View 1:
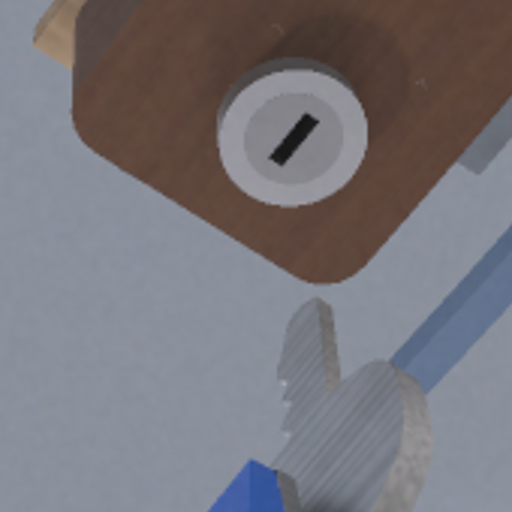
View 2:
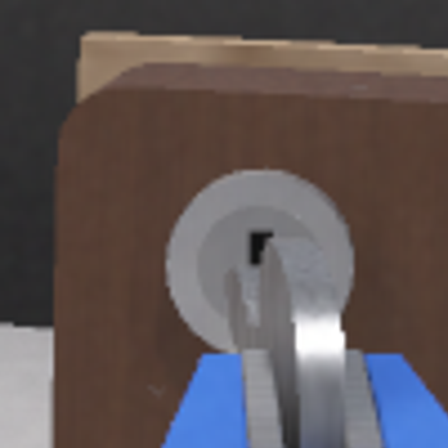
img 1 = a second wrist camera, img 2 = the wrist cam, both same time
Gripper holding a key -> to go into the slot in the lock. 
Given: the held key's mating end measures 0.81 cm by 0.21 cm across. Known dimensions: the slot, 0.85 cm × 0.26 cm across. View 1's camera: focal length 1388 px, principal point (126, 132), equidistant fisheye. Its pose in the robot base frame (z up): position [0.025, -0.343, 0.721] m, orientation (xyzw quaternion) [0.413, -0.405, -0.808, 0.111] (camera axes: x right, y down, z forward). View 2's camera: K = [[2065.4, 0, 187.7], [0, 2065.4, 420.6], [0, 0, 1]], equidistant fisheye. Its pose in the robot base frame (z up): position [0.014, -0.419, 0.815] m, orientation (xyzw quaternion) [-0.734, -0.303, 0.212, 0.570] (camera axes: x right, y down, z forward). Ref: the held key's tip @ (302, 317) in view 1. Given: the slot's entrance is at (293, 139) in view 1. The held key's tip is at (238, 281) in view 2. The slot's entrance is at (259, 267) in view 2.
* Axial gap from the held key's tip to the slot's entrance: 38.8 mm
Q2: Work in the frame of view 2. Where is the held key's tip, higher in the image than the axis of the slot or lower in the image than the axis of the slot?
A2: Higher
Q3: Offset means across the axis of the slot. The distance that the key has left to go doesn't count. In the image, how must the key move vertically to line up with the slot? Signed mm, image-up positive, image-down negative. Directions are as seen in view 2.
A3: -5.9 mm
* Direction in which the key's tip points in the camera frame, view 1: [0.09, -0.27, 0.96]
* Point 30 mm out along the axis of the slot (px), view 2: (238, 323)
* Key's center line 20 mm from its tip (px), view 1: (308, 394)
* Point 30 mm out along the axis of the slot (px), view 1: (326, 245)
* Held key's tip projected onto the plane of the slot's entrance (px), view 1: (265, 169)
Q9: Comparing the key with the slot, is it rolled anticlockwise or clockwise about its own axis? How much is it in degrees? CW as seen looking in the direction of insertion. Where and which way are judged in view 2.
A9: 1.7° anticlockwise
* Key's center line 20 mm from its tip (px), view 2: (261, 343)
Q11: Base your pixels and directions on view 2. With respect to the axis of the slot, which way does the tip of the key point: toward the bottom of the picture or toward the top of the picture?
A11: Up
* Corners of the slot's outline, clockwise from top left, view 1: (305, 111), (319, 121), (282, 166), (268, 157)
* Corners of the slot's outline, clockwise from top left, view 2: (249, 229), (272, 230), (269, 305), (246, 304)
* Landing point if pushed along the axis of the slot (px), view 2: (266, 215)
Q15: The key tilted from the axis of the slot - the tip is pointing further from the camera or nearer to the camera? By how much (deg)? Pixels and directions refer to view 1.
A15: 10.5° further
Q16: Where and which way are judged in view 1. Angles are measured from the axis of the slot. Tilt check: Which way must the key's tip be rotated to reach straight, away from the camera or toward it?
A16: The tip must be rotated 10.5° toward the camera.
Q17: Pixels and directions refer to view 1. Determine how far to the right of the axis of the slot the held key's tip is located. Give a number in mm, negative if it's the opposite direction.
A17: -5.0
